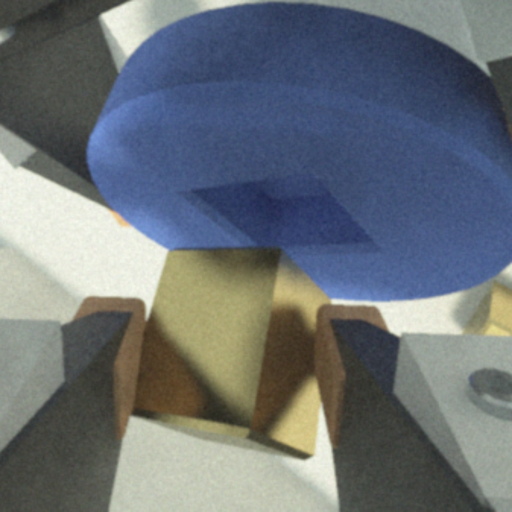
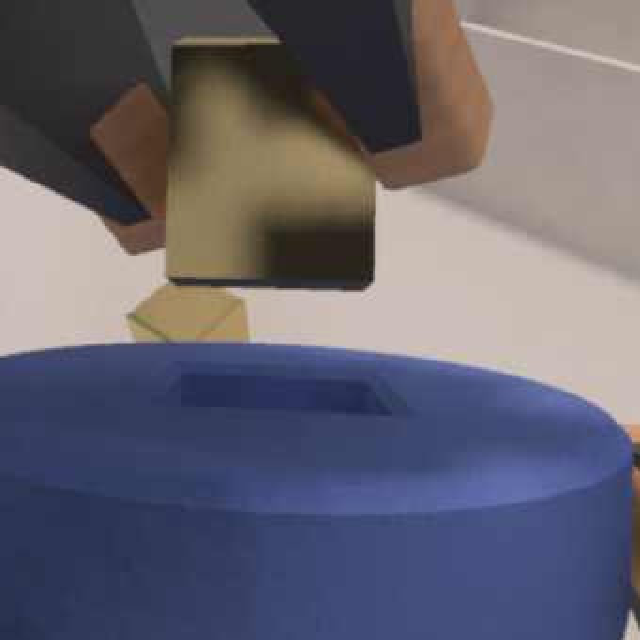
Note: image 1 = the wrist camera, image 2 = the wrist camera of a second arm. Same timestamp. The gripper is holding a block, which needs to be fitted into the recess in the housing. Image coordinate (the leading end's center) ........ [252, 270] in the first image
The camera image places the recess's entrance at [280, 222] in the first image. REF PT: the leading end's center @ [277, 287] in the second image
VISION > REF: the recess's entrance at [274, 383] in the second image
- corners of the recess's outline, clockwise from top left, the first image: [185, 194], [309, 178], [374, 249], [260, 254]
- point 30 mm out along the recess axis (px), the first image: [244, 398]
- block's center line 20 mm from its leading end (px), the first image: [226, 402]
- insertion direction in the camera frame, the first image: [0.23, -0.83, 0.50]
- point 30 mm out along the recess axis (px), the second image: [287, 131]
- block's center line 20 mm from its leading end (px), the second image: [282, 108]
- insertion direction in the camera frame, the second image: [-0.05, 1.00, -0.04]
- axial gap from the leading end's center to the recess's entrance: 12 mm
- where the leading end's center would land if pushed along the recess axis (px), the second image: [272, 391]
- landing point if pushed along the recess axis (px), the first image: [266, 208]

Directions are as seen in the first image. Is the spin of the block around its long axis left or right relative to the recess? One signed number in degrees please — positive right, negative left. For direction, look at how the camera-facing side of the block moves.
5.7

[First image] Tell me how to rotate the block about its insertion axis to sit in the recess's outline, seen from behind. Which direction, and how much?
Counterclockwise, 5.7 degrees

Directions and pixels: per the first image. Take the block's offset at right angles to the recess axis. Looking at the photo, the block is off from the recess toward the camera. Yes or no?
Yes

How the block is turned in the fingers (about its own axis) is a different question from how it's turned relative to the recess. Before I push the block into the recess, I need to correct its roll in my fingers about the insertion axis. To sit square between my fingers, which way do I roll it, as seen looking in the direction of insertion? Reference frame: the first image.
Clockwise

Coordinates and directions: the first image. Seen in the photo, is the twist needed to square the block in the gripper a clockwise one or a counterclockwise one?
It's a clockwise twist.

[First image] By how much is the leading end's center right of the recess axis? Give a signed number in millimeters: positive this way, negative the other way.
-3

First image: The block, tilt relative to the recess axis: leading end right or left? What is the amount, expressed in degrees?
left, 1.3°
